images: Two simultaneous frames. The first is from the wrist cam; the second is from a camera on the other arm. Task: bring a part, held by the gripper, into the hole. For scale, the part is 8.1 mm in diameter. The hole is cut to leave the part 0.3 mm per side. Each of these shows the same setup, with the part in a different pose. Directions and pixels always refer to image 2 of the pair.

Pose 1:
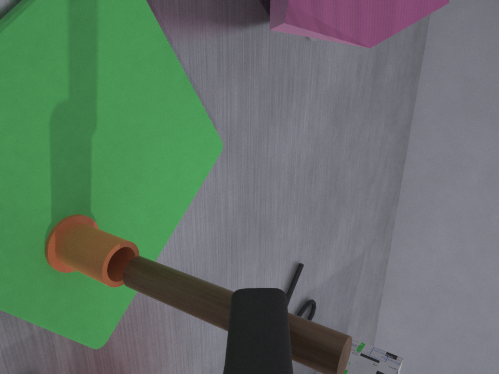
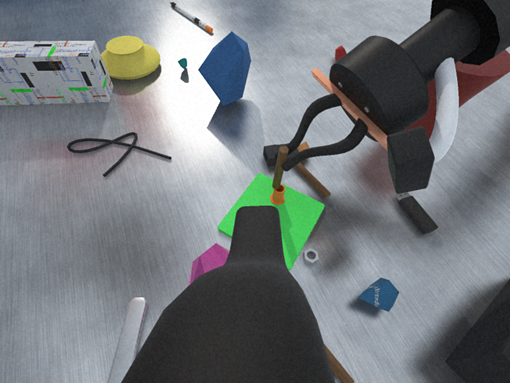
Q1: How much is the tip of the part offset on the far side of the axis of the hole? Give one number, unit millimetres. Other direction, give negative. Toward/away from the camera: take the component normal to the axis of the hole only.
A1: 1
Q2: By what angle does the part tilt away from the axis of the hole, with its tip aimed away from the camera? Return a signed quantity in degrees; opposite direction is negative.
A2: 1
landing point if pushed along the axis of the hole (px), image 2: (275, 186)
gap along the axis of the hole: 1 mm

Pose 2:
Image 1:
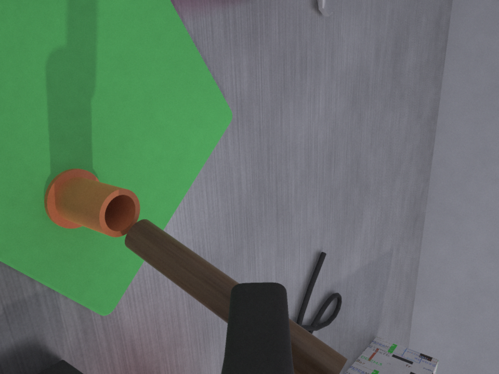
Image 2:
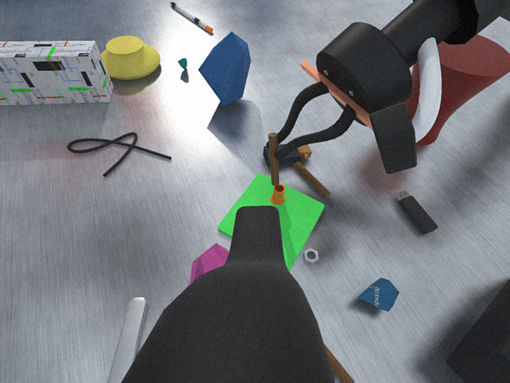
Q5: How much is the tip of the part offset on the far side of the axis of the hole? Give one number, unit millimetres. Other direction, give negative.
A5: 3
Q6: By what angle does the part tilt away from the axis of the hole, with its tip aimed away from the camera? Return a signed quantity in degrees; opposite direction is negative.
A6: -15
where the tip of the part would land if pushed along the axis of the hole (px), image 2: (275, 184)
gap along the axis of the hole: 2 mm

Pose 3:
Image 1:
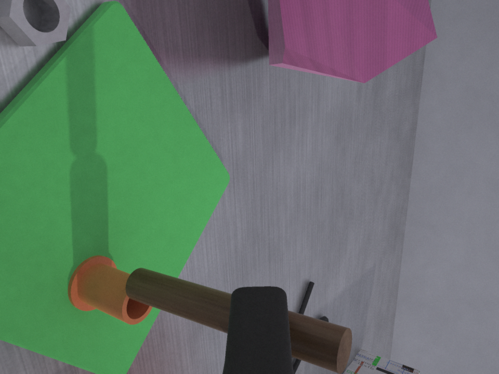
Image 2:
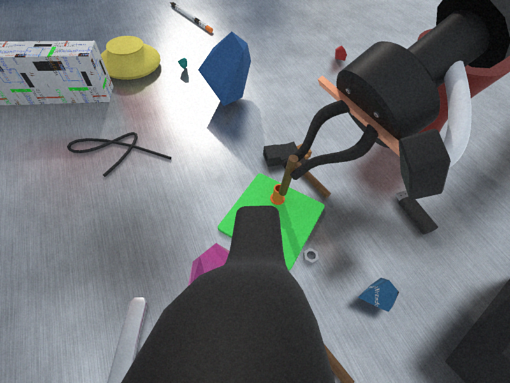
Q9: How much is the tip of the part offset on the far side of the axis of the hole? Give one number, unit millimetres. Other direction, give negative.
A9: -5
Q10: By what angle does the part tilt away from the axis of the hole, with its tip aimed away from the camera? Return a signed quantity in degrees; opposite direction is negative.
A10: 3
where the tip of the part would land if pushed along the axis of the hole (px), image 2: (282, 193)
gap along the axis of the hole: 1 mm

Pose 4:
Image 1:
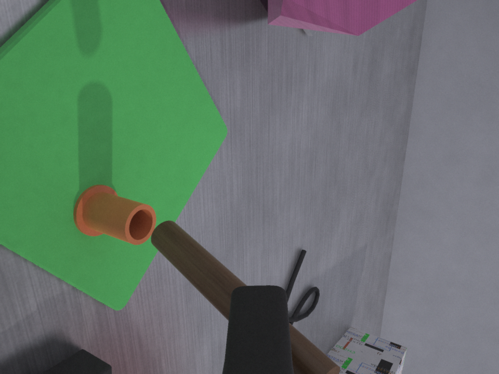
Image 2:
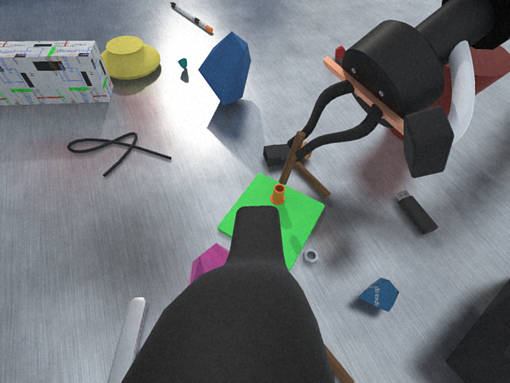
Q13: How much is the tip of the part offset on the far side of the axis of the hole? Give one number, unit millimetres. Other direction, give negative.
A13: 0
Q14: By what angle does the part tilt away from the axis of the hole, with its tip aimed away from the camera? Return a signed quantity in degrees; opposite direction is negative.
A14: -18
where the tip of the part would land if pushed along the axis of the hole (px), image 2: (281, 188)
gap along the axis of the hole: 10 mm

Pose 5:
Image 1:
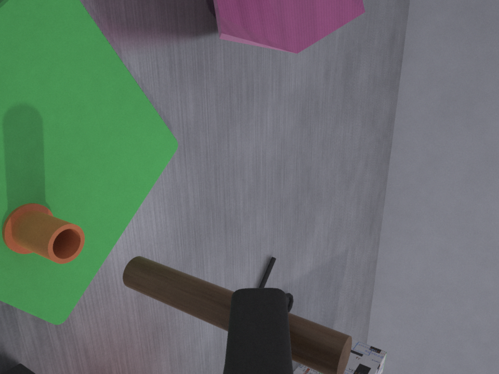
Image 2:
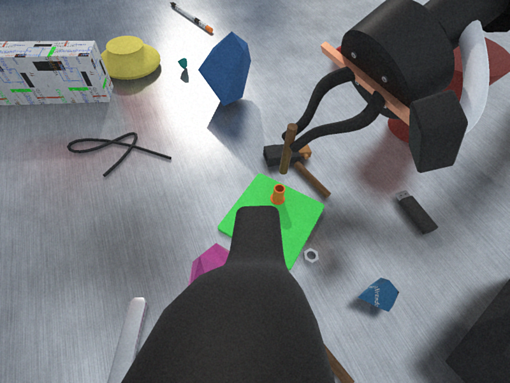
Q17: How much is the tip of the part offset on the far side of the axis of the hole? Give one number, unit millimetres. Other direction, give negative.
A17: 0
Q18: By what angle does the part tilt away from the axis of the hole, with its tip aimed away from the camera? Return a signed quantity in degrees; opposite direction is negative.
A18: 0
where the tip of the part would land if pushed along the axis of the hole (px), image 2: (279, 188)
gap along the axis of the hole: 27 mm

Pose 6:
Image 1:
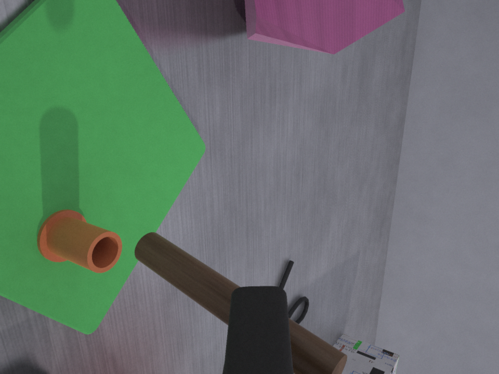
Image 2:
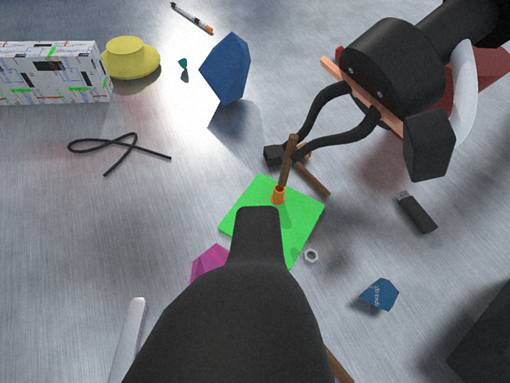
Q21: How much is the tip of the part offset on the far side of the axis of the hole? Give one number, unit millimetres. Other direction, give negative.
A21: -5
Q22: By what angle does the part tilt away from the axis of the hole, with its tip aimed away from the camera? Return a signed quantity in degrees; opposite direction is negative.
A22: -11
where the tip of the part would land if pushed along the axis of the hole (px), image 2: (280, 192)
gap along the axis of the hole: 15 mm
